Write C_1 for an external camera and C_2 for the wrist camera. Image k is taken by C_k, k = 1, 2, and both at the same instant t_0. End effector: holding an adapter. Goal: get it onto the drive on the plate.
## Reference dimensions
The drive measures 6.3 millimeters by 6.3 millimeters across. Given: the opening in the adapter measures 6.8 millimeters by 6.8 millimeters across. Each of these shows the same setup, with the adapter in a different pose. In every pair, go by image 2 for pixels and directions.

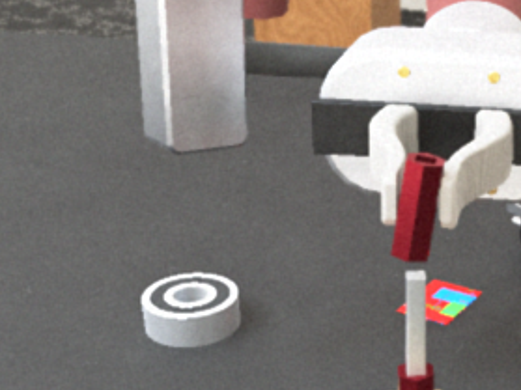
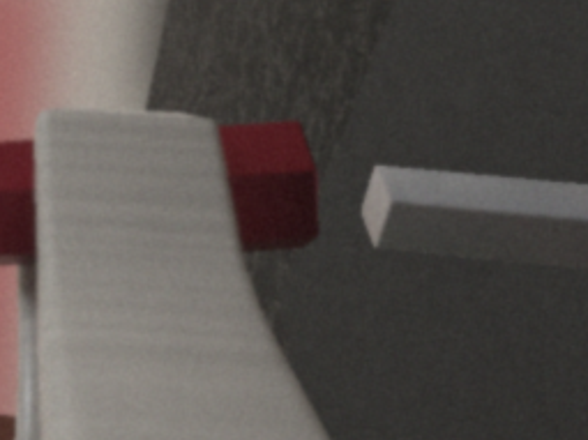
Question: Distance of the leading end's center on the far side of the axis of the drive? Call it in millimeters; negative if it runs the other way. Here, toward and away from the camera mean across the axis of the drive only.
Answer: -1
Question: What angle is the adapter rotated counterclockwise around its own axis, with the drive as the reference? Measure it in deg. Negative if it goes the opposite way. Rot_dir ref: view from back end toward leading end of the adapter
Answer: -11
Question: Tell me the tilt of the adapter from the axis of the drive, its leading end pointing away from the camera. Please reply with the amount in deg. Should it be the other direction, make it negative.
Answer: -2
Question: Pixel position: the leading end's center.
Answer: (303, 185)
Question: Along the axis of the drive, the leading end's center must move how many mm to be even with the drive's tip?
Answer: 8 mm

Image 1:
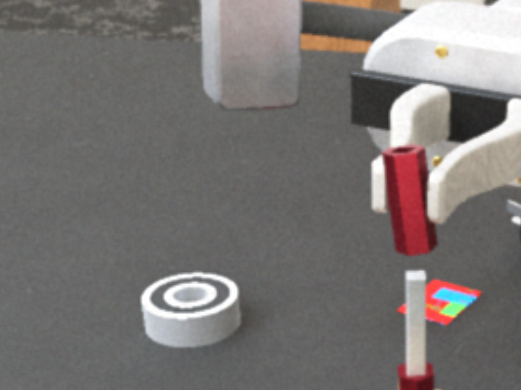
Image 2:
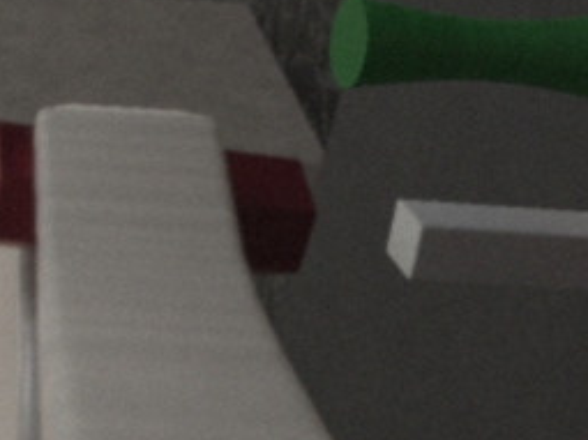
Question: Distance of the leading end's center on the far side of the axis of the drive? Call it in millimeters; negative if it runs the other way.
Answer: 3
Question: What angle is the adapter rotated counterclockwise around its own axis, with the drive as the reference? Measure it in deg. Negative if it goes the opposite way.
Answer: -28
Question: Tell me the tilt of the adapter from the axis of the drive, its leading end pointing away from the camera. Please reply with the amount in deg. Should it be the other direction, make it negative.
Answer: 10
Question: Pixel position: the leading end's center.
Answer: (284, 218)
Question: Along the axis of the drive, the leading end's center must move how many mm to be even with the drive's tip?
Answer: 11 mm

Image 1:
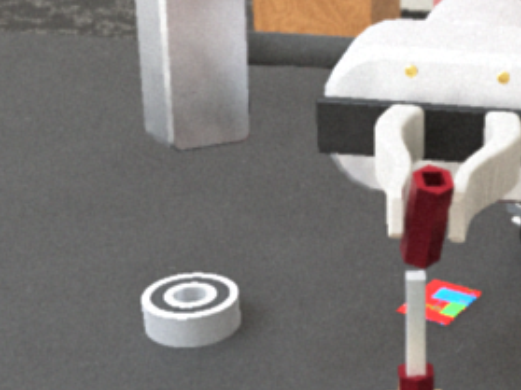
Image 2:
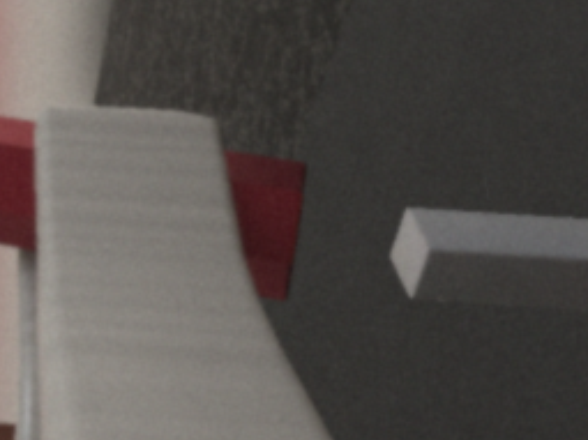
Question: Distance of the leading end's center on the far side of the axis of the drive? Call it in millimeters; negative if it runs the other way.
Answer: 3
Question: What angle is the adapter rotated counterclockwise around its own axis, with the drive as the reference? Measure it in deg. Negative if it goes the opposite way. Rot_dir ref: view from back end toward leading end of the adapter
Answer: 10
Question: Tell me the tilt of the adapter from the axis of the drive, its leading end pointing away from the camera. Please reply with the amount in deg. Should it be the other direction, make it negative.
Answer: -19
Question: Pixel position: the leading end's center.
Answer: (297, 231)
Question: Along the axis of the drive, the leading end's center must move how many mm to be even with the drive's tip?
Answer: 9 mm
